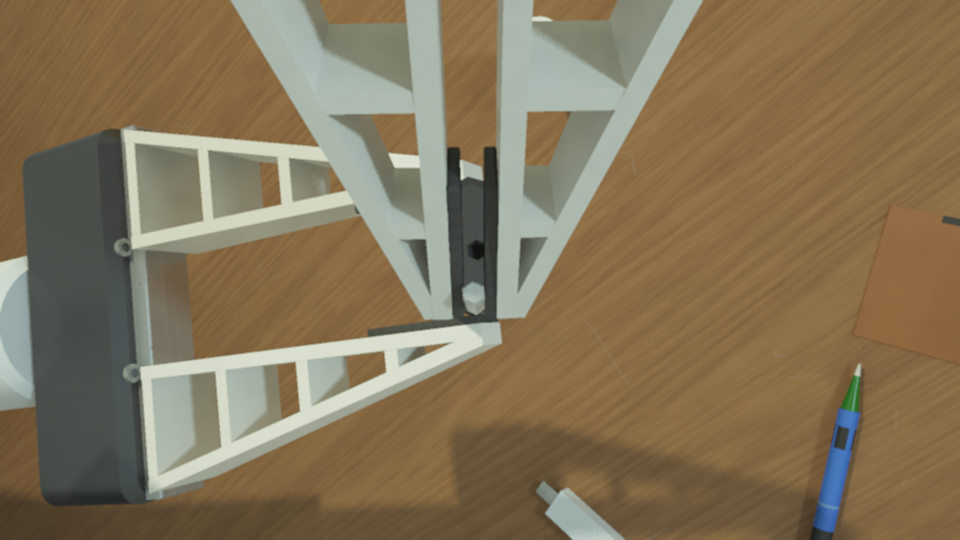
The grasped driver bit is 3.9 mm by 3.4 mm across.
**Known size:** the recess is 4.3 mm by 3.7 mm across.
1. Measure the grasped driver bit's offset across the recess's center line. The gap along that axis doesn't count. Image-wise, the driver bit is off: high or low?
Low
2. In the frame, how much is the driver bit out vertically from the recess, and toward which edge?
11.1 mm, toward the bottom edge
